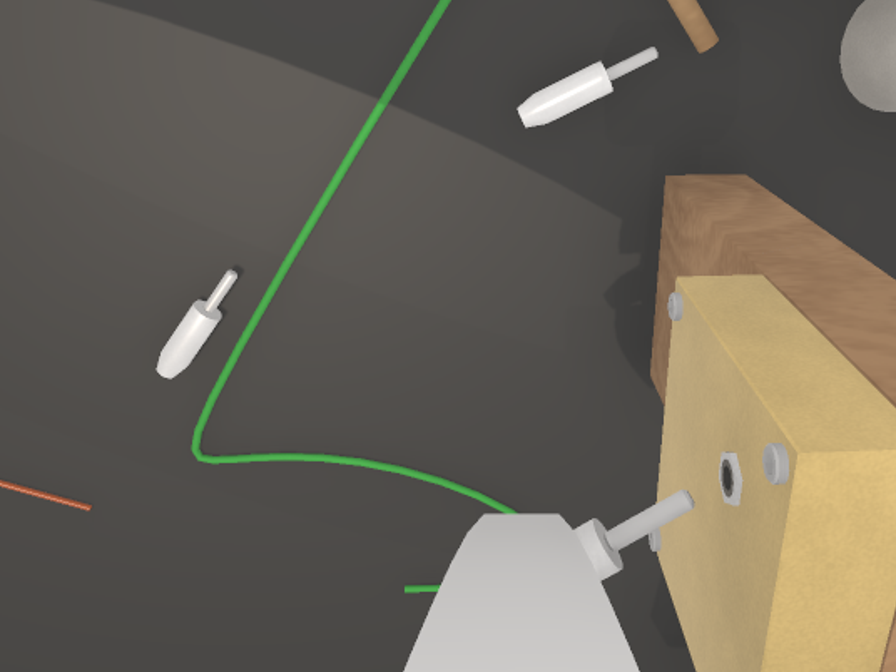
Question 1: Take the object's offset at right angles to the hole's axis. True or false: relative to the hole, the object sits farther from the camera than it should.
False
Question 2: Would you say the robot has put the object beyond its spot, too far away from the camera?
No
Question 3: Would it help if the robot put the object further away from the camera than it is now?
Yes
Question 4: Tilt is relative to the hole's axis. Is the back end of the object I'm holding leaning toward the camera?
No.
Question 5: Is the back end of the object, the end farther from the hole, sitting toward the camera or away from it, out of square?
Away from it
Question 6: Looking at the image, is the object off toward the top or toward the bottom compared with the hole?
It's off toward the bottom of the image.
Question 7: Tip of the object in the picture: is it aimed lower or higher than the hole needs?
higher
